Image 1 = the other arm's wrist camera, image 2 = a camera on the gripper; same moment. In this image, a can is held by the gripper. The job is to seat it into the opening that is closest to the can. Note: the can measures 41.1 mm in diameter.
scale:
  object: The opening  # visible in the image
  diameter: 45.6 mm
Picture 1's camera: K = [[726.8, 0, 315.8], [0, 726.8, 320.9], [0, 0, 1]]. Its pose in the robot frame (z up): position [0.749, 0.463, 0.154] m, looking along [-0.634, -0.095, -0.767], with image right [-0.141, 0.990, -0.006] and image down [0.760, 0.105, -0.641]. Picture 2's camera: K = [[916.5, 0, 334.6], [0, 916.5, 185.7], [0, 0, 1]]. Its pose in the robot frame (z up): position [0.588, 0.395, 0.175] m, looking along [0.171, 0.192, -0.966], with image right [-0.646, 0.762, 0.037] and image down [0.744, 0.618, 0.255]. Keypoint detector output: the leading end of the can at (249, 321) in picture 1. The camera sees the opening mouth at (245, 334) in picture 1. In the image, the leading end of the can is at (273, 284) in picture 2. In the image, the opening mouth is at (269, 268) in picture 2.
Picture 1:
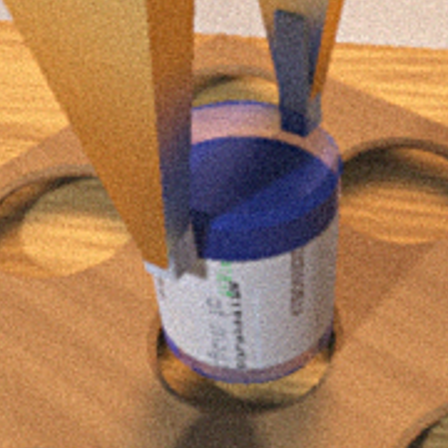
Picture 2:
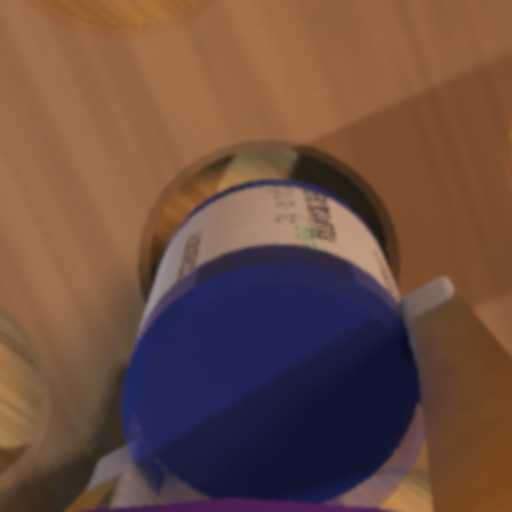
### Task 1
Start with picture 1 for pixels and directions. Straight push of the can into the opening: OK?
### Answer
Yes. It's lined up and straight, so guide it straight in.
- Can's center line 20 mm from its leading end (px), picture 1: (245, 262)
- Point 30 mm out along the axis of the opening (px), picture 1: (234, 248)
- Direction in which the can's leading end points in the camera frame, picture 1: [-0.02, 0.66, 0.75]
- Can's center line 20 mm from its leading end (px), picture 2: (275, 327)
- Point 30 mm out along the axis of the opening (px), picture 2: (263, 333)
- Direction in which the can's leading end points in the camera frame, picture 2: [-0.08, -0.24, 0.97]
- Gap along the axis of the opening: 5.6 mm
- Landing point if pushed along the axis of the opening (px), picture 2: (274, 274)
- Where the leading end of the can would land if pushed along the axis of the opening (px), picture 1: (250, 335)
